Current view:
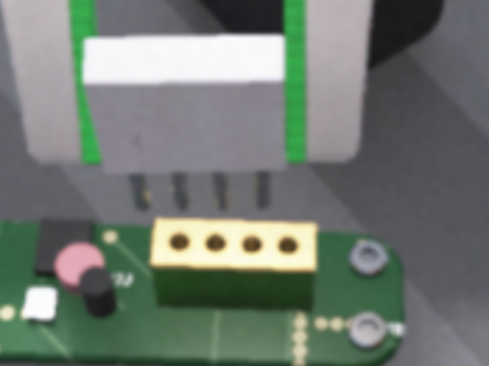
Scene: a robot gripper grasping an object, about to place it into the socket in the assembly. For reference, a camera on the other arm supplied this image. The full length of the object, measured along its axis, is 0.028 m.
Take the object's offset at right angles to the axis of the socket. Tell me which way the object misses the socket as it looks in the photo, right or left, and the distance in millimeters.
Left, 4 millimeters
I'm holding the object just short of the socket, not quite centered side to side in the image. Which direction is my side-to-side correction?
Rightward.
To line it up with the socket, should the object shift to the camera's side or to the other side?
the other side
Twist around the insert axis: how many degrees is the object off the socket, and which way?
3°, counterclockwise
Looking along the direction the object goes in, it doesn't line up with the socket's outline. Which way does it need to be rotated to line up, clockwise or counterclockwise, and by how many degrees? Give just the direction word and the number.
clockwise 3
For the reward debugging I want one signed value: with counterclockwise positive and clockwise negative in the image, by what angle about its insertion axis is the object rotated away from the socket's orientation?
3°
